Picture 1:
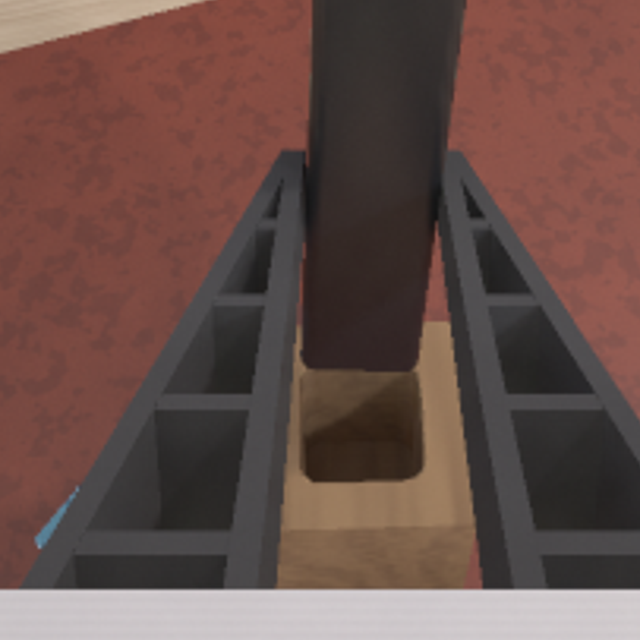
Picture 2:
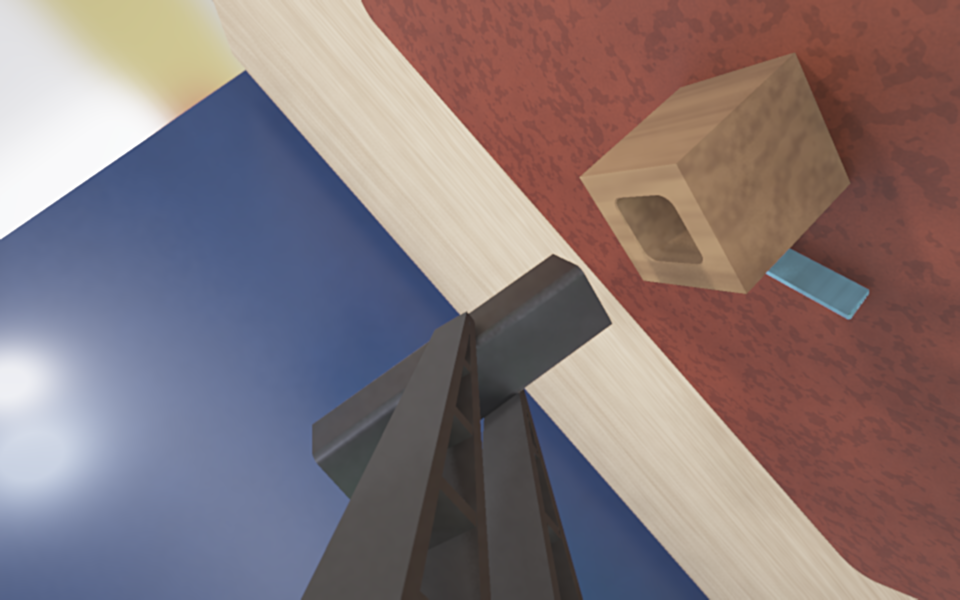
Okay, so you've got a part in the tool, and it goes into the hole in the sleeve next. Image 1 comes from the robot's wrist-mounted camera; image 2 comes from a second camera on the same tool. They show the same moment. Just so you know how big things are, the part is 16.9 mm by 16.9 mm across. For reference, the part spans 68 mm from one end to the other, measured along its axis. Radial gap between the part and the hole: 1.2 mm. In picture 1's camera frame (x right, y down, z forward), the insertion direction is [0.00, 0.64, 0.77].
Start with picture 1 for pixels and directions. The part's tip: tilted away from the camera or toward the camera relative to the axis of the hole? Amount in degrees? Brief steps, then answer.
If it were straight, the part would be seen about 28° from end-on
It's seen about 39° from end-on
Its back end leans 39 - 28 = 11° away from the camera, so its tip points toward the camera
Answer: toward, 11 degrees
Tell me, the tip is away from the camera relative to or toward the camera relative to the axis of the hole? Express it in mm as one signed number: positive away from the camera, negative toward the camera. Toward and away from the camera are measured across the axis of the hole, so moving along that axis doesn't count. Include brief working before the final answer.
Picture 1: tip at x=359, y=323, hole at x=360, y=420
Picture 2: tip at x=581, y=288, hole at x=657, y=231
Let g be the gap along the axis, d the offset away from picture 1's camera, and s the offset to the right in picture 1
s ≈ -0.2 mm
In picture 1 it looks 13.6 mm out along the axis: 0.4 g + 0.91 d = 13.6
In picture 2 it looks 20.6 mm out along the axis: 0.86 g + 0.44 d - 0.25 s = 20.6
Solving: g = 21.0 mm, d = 5.7 mm
Answer: 5.7
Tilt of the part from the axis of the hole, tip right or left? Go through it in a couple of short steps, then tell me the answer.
Tip at x=359, y=323
50 mm back along its center line: x=380, y=56
If it were straight, that would be at x=359, y=113
The difference has a component of 22.2 px right
At about 8.52 px/mm, that's 22.2 / 8.52 = 2.6 mm
Its back end leans asin(2.6 / 50) = 3° that way, so its tip points left
Answer: left
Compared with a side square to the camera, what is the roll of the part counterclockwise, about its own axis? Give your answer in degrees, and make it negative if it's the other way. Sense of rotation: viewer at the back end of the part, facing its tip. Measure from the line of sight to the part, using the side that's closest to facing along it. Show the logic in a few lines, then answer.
Across its tip, its midline runs from x=301, y=321 to x=416, y=325
Square to the camera, that would run from x=301, y=318 to x=416, y=328
So it's rolled about 4° counterclockwise
Answer: 4
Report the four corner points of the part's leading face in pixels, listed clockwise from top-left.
x=303, y=277, x=414, y=280, x=419, y=372, x=299, y=369
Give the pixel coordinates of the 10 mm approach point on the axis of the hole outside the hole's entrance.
x=360, y=392
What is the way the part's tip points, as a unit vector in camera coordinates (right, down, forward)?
[-0.05, 0.77, 0.64]
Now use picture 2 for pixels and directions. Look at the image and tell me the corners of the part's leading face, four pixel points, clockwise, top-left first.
x=550, y=252, x=580, y=266, x=615, y=327, x=581, y=306
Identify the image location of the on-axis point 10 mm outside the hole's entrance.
x=628, y=259
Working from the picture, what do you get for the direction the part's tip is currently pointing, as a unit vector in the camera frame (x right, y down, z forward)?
[0.81, -0.58, 0.08]
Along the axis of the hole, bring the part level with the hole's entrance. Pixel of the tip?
x=641, y=231
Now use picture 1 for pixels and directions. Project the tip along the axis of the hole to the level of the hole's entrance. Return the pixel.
x=359, y=386
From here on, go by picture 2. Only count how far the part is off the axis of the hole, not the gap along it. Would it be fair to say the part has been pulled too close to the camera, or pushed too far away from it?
pushed
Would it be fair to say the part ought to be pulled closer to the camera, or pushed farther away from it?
pulled
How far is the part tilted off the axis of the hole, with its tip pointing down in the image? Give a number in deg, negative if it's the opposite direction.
8
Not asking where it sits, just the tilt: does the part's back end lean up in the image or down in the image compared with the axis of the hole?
up
